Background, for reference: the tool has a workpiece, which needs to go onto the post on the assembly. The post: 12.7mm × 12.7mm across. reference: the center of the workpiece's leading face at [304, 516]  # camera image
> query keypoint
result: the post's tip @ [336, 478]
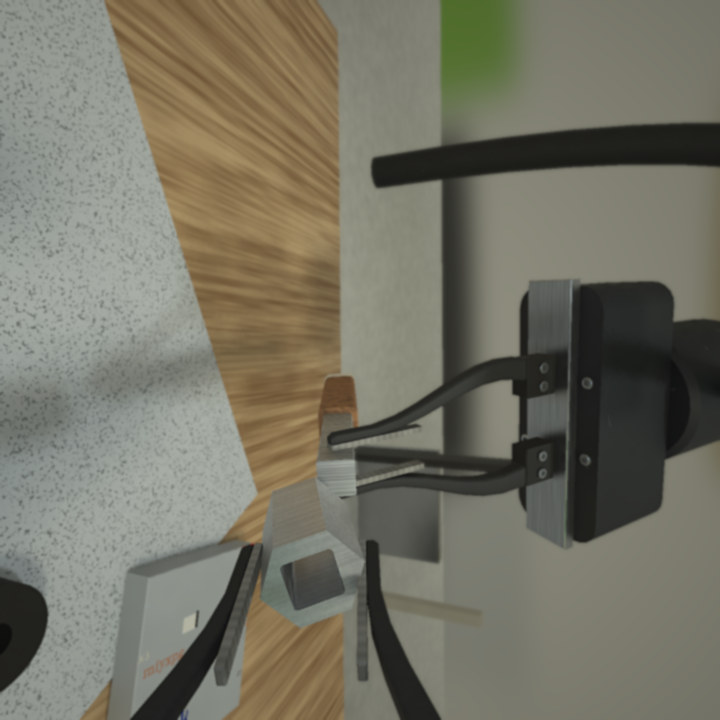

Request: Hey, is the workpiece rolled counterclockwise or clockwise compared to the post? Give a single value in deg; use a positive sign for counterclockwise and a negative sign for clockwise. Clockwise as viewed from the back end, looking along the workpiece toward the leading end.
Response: 13
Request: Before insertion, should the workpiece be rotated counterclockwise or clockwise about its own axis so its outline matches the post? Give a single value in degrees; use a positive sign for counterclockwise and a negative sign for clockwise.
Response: -13
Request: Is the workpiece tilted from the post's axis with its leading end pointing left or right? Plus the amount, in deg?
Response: 9° left
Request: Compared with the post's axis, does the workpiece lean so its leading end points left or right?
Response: left
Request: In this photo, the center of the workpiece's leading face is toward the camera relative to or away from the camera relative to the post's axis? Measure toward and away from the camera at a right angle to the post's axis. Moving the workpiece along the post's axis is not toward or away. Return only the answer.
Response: away
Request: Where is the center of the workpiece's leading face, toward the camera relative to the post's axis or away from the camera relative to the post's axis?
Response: away
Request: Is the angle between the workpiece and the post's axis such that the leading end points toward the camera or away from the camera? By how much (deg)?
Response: 0°
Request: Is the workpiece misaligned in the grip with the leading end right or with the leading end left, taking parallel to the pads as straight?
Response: left
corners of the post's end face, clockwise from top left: [315, 461], [354, 459], [356, 495], [318, 497]
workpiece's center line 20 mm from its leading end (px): [309, 555]
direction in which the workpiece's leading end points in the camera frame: [-0.18, -0.18, 0.97]
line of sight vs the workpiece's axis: 29°
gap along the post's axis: 13 mm
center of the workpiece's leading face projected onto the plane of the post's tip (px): [307, 497]
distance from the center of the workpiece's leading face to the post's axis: 11 mm
